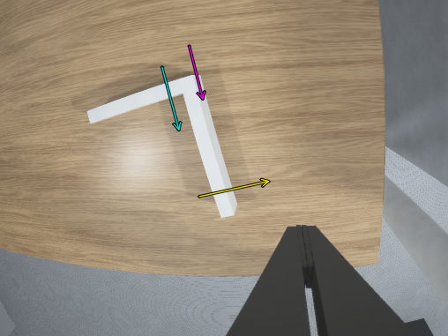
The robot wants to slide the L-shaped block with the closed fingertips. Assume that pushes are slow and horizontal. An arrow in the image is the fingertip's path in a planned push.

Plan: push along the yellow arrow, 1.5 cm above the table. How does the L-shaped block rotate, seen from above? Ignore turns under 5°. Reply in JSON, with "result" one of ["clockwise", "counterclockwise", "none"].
{"result": "counterclockwise"}
